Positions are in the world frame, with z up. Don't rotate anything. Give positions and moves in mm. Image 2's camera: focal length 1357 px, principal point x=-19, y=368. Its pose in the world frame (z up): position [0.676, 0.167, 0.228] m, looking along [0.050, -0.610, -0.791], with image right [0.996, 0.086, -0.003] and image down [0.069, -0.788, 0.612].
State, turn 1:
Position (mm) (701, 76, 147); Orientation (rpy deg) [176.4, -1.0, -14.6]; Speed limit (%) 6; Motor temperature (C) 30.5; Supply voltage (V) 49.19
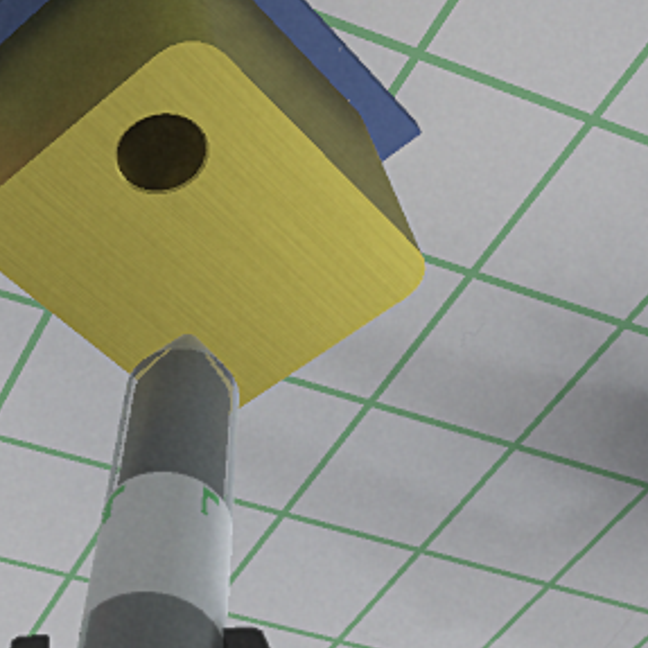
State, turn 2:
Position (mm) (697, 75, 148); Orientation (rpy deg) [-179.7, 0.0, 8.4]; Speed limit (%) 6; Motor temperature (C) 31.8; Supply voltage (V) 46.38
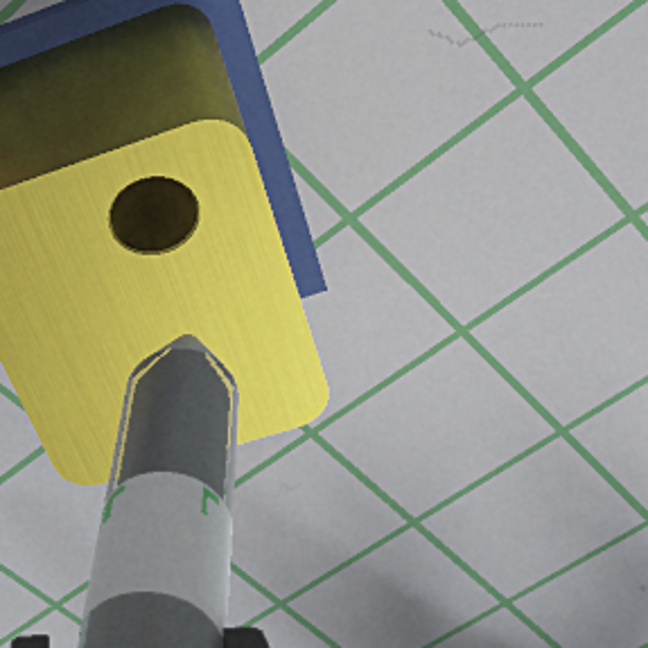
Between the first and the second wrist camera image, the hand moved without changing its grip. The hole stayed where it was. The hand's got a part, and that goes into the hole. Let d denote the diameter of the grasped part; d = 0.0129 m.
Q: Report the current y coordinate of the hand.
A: 75

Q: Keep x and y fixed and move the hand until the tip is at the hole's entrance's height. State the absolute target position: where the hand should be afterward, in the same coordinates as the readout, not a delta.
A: (697, 75, 99)

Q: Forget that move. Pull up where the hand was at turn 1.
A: (701, 76, 147)
